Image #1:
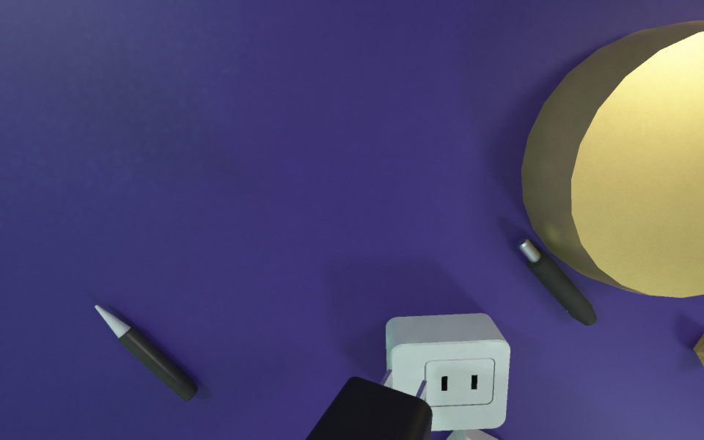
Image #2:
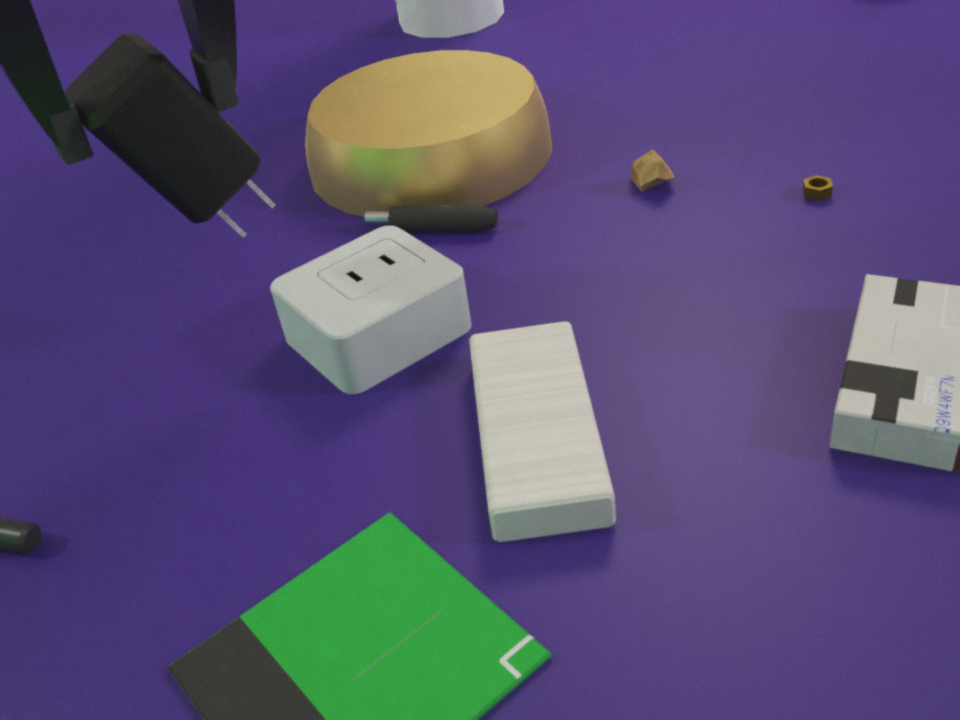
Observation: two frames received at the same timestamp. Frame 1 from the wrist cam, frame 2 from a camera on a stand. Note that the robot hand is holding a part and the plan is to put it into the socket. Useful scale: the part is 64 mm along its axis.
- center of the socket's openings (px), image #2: [370, 268]
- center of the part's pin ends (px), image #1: [407, 381]
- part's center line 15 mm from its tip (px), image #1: [392, 410]
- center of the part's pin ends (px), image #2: [256, 218]
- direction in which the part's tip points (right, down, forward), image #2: [0.45, 0.49, 0.74]
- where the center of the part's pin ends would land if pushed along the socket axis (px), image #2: [274, 277]
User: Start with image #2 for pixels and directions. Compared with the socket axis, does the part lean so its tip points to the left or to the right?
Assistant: right
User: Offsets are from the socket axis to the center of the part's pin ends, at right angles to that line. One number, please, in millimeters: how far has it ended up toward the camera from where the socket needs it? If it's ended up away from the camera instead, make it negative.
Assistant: -8.6 mm
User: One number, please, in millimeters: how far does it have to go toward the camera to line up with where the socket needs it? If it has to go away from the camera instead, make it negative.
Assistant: +8.6 mm
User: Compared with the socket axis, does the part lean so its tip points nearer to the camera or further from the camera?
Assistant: further
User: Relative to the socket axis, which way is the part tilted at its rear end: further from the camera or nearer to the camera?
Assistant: nearer
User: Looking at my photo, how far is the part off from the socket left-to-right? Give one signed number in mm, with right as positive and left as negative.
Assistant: -31.0 mm
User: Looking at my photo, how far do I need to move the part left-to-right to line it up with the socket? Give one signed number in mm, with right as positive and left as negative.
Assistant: +31.0 mm
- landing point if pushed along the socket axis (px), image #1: [399, 344]
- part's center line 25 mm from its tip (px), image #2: [203, 167]
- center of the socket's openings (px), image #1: [459, 382]
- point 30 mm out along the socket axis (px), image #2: [352, 186]
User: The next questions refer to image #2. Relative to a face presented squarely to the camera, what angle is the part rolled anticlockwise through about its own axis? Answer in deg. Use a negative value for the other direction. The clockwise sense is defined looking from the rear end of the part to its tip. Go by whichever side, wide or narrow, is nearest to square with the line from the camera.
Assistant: 0
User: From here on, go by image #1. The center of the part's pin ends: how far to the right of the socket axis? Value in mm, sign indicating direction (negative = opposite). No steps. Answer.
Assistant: -19.1
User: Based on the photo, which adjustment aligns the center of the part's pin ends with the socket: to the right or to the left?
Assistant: right
